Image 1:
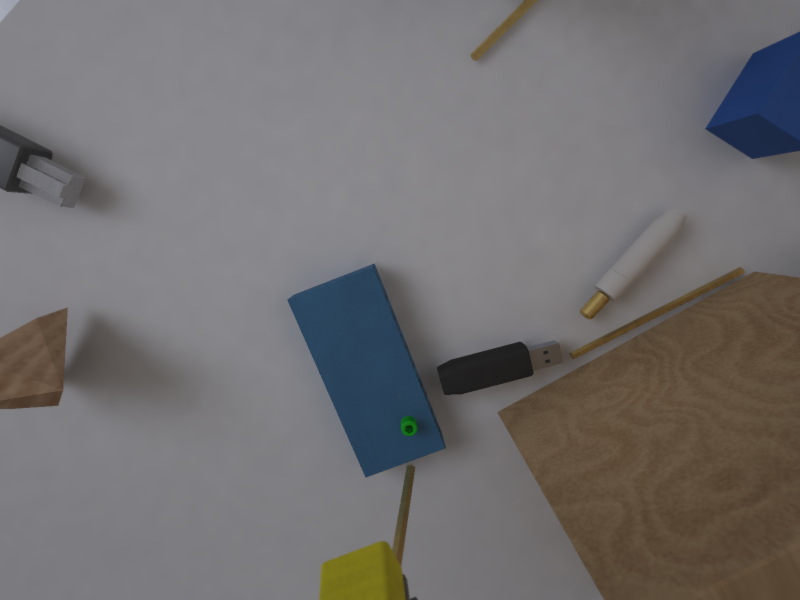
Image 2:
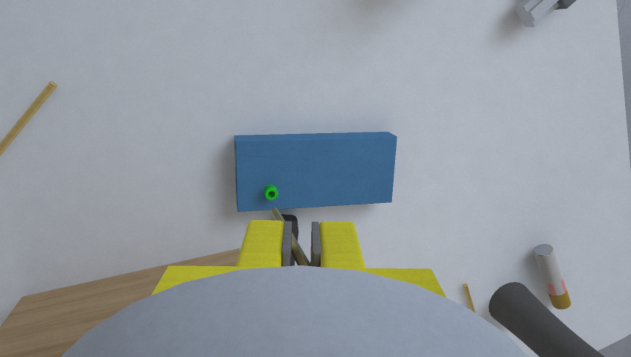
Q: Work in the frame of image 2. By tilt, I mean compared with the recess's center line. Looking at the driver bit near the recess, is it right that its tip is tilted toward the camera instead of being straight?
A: No
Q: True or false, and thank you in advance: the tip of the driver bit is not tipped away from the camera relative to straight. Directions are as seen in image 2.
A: False
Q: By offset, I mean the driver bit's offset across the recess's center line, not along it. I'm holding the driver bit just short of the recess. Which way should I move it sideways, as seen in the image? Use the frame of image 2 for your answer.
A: Right.
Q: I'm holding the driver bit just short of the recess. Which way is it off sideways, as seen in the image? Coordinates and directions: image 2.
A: Left.
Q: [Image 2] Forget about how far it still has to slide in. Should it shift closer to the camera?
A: No
